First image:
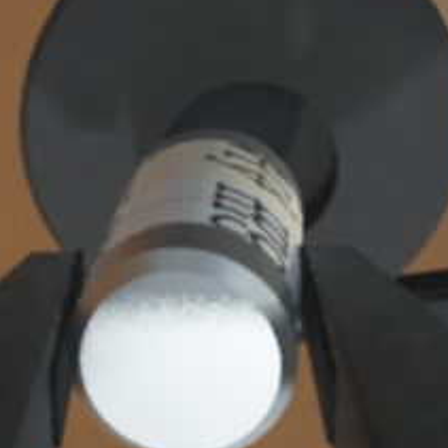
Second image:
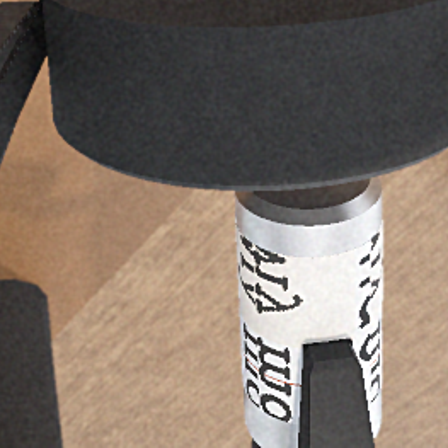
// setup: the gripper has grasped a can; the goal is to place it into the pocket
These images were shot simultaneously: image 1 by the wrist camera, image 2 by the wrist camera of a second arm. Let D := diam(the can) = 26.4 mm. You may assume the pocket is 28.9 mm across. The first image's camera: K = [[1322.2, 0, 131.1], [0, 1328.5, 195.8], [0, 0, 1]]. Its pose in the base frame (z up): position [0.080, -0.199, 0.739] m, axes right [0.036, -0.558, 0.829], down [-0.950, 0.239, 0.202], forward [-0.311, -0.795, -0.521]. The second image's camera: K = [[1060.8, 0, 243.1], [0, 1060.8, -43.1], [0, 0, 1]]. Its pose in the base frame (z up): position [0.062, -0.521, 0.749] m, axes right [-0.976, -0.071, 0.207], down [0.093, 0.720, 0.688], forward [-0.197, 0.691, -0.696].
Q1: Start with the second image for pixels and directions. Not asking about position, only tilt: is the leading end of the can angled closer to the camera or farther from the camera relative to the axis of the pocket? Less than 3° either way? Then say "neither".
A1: Closer
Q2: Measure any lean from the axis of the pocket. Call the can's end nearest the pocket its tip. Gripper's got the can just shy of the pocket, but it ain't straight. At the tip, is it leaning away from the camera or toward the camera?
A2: Toward
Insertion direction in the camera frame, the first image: [0.04, -0.31, 0.95]
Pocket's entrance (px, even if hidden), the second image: (303, 100)
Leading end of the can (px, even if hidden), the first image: (213, 210)
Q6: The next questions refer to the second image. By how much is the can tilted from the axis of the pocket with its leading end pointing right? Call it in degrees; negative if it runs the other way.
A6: 1
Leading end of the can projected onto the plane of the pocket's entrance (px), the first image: (211, 177)
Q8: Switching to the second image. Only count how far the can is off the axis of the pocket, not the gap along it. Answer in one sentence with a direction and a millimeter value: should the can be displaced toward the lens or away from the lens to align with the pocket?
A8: It should be displaced 6.2 mm toward the lens.
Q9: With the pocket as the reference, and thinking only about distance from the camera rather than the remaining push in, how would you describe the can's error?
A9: Further from the camera than the target
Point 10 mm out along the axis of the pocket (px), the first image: (251, 187)
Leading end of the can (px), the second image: (307, 175)
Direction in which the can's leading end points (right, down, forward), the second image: [-0.04, -0.95, -0.31]
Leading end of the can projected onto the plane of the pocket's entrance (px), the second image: (304, 87)
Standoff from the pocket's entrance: 16.6 mm
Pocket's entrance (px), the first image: (249, 168)
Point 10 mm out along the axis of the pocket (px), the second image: (305, 155)
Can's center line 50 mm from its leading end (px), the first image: (182, 351)
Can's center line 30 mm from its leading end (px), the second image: (310, 317)
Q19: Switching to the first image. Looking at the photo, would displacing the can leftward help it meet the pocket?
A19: No
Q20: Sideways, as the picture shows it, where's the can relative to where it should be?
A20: Too far left
